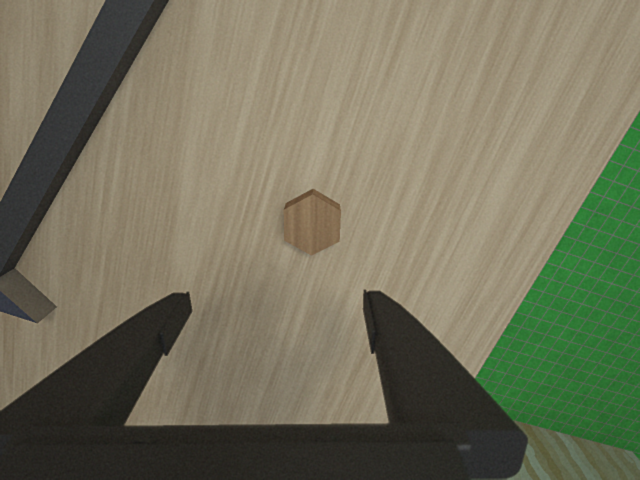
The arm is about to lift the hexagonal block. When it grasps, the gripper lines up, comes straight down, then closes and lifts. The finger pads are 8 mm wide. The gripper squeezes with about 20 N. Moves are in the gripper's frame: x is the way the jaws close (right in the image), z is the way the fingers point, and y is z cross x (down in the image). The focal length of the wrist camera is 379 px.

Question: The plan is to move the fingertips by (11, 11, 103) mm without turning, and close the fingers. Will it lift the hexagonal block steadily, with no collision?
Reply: Yes

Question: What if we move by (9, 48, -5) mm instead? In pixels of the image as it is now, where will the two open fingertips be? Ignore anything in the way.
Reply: (228, 411) and (384, 410)

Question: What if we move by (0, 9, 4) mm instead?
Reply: (197, 316) and (361, 314)

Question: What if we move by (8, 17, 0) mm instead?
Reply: (218, 339) and (382, 338)

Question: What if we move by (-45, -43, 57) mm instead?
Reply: (119, 156) and (254, 154)

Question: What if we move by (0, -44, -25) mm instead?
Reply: (136, 202) and (378, 199)

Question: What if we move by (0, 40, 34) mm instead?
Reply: (225, 336) and (353, 334)

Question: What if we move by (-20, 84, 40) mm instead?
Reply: (199, 396) and (314, 394)

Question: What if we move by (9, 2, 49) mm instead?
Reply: (241, 250) and (369, 249)
